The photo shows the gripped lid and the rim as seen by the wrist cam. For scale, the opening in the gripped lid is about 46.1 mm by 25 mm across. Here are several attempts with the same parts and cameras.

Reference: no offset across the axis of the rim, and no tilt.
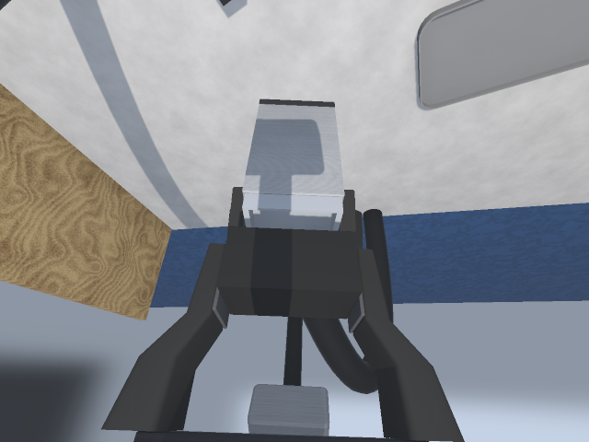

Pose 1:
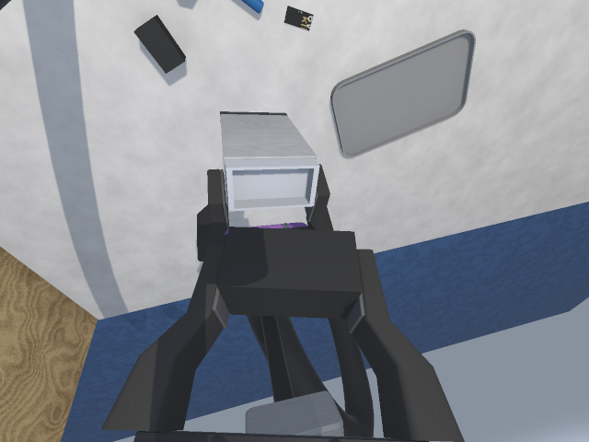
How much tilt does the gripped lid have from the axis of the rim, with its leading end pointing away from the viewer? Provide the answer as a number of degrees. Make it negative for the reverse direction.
-13

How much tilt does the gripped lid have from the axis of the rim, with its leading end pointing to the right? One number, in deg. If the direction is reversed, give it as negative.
18
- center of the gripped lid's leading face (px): (291, 247)
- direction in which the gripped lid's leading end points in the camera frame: [0.03, -0.80, 0.60]

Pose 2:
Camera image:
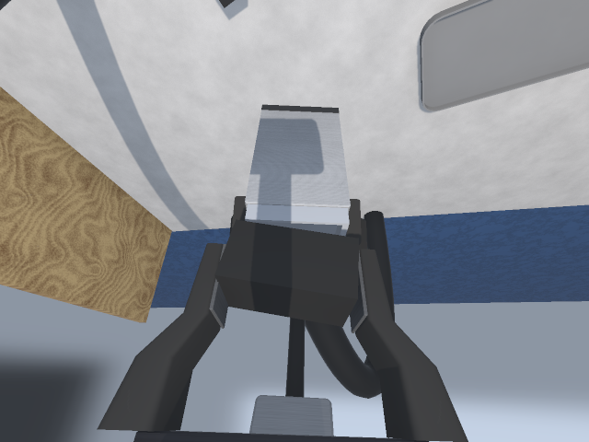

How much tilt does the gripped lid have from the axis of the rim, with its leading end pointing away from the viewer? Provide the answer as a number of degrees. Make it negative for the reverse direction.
1

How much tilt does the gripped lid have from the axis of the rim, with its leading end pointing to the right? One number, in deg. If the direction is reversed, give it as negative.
8
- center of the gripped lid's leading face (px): (295, 248)
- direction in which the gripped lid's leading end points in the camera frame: [0.16, -0.77, 0.62]

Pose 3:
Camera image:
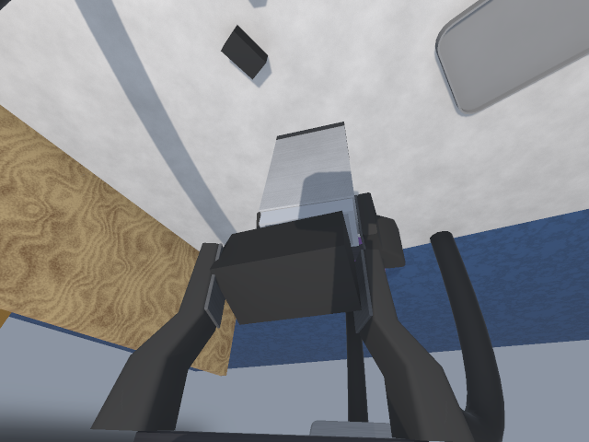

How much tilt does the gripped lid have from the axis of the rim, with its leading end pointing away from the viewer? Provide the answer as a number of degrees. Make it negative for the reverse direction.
15

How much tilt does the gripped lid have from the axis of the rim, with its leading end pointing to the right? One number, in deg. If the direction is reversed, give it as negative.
4
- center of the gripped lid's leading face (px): (294, 250)
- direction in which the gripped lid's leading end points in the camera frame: [0.12, -0.48, 0.87]

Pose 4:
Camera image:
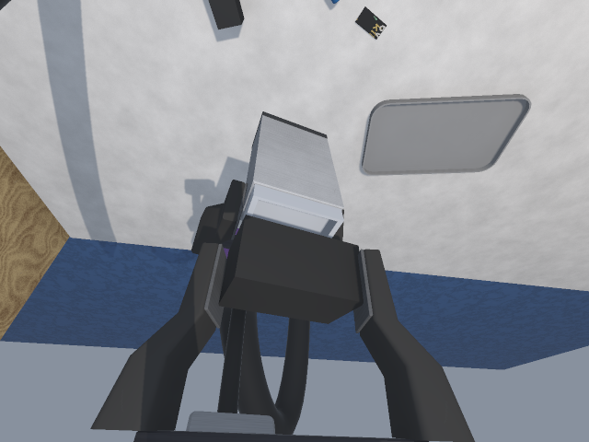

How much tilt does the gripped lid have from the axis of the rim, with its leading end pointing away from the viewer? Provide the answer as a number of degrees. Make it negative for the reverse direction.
-9

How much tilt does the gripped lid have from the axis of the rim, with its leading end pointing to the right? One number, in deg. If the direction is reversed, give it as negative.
3
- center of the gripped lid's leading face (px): (291, 247)
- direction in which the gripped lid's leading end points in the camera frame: [0.03, -0.80, 0.60]

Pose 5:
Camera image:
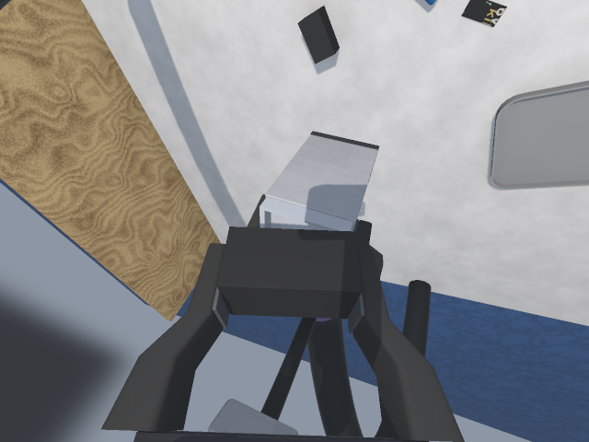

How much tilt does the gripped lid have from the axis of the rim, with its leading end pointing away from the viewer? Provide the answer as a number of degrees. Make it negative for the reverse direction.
-5

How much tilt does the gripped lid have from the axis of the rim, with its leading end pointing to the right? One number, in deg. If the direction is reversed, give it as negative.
-21
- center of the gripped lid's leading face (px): (291, 247)
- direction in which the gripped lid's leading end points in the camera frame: [0.03, -0.80, 0.60]

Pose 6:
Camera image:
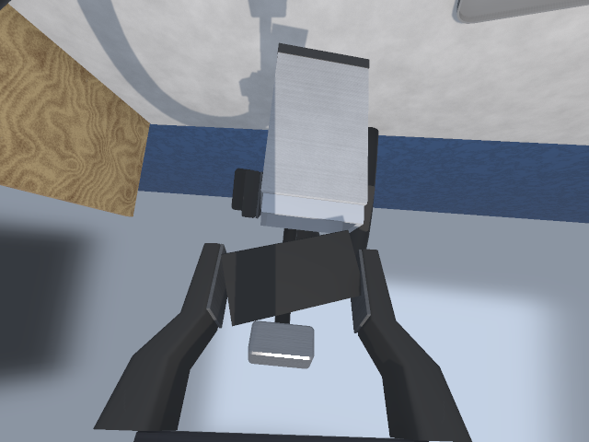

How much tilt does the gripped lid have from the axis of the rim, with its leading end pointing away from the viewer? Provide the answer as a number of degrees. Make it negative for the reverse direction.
-2

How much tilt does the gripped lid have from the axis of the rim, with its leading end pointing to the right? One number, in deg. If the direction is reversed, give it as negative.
-17
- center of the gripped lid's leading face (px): (283, 247)
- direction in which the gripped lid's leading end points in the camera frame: [-0.21, -0.95, 0.23]

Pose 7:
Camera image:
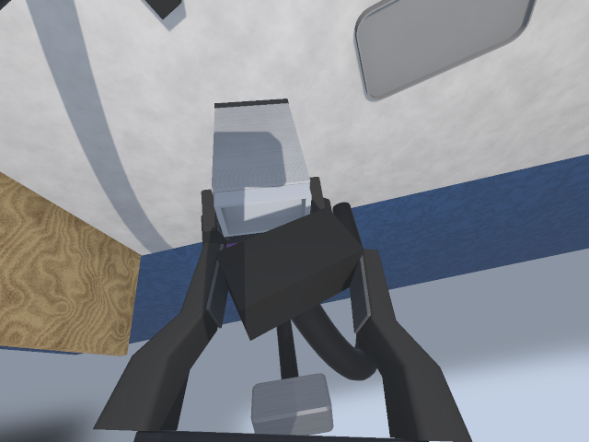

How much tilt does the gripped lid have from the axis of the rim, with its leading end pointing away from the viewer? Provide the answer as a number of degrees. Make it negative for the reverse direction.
2

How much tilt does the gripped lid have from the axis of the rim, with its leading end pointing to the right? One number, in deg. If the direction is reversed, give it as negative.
-20
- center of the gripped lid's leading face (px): (276, 249)
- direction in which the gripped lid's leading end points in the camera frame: [-0.49, -0.66, 0.58]
